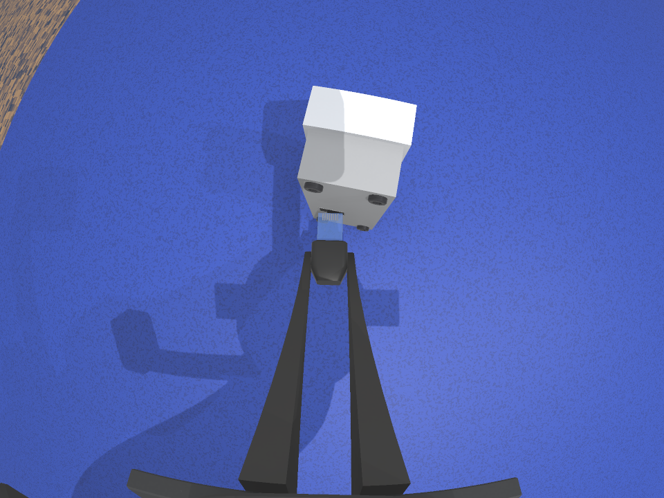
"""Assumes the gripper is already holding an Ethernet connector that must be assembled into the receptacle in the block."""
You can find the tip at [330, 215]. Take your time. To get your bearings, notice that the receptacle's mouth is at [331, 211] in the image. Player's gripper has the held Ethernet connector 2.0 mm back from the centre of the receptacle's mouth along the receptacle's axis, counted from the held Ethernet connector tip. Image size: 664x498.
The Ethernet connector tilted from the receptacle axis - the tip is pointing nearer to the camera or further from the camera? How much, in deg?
Further, 17°

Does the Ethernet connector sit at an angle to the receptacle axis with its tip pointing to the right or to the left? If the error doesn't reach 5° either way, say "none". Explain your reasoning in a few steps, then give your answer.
Tip at [330, 215]
30 mm back along its center line: [328, 275]
If it were straight, that would be at [317, 277]
The difference has a component of 10.3 px to the right
At about 2.16 px/mm, that's 10.3 / 2.16 = 4.8 mm
Its tail end leans asin(4.8 / 30) = 9° that way, so its tip points to the left
Answer: Left

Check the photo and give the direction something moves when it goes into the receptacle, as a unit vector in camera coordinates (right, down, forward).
[0.20, -0.98, 0.09]

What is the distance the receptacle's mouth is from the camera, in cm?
16.6 cm

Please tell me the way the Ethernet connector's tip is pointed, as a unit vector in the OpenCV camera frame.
[0.02, -0.93, 0.37]

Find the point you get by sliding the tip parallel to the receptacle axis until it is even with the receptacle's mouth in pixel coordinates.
[331, 211]
